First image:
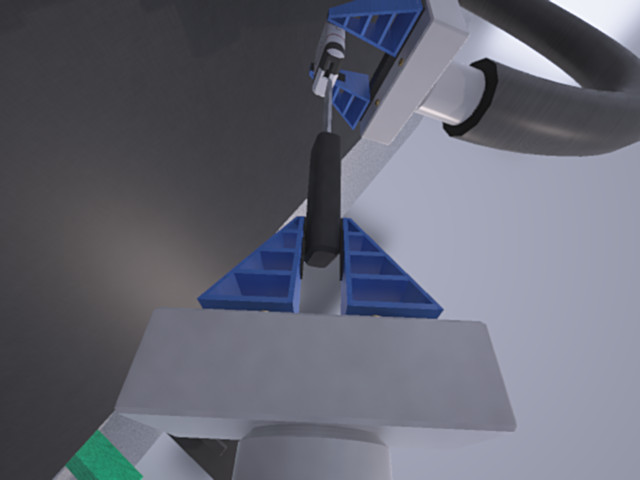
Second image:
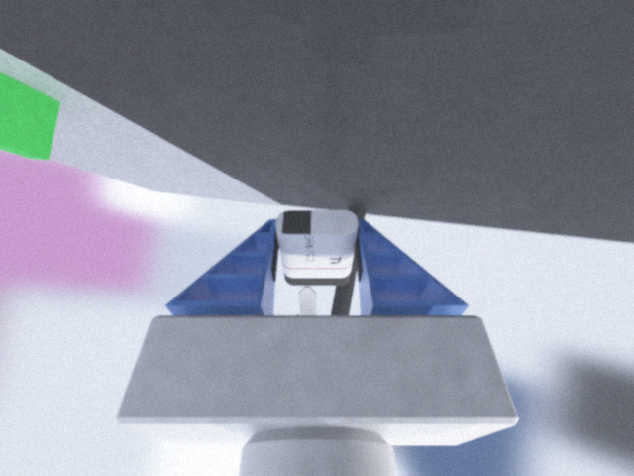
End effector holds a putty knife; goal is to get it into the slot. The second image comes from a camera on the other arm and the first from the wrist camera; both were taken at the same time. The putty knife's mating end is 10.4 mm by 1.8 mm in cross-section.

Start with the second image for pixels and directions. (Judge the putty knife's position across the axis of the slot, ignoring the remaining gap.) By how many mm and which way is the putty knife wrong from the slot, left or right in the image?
2 mm left
